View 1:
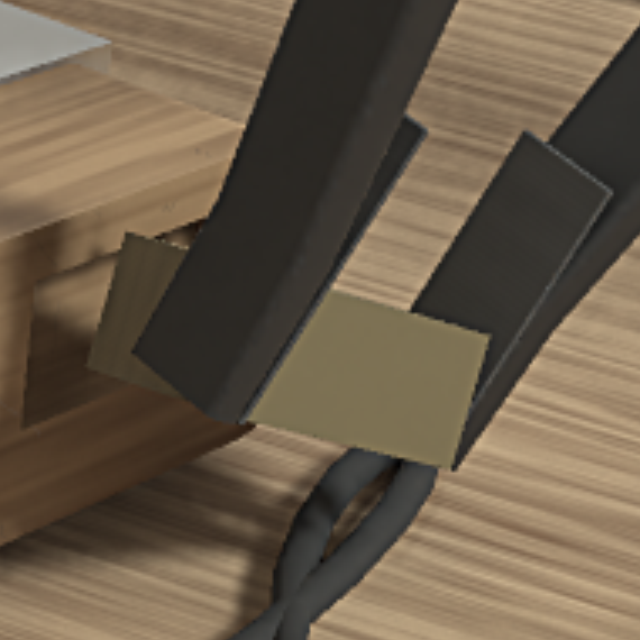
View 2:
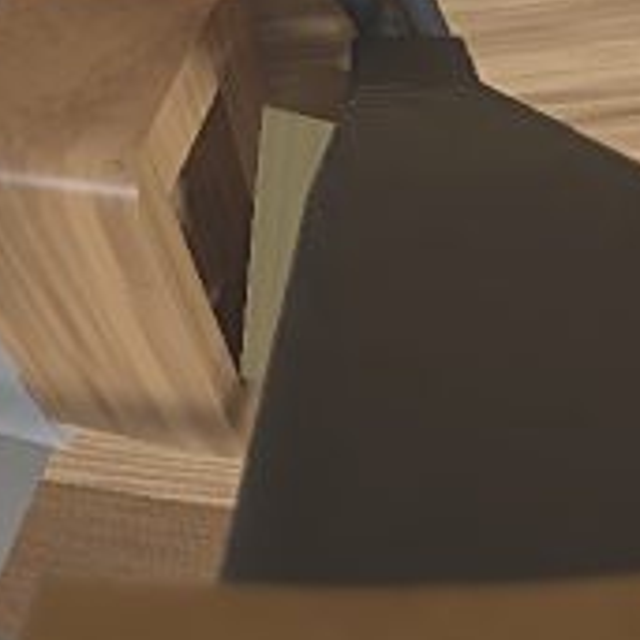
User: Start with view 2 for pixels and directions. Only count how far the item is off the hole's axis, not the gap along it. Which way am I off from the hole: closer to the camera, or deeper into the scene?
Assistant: Closer to the camera.

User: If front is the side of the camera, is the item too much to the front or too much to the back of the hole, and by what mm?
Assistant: Too much to the front, 3.6 mm.

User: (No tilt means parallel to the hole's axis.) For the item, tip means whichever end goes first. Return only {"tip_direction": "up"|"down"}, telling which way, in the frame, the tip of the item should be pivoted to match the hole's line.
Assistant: {"tip_direction": "down"}

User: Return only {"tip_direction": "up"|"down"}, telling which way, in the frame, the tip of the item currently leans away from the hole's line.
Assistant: {"tip_direction": "up"}

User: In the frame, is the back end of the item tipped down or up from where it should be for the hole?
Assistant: down

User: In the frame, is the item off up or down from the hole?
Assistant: up

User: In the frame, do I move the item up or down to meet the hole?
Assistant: down
